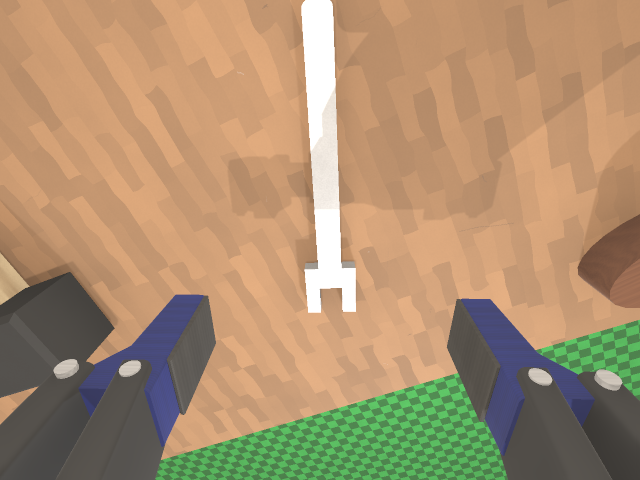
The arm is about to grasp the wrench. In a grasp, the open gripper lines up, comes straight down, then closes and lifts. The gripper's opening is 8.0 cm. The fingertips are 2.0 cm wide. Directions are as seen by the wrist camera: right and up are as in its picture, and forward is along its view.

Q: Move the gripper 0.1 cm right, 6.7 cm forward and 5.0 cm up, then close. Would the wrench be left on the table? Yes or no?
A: No
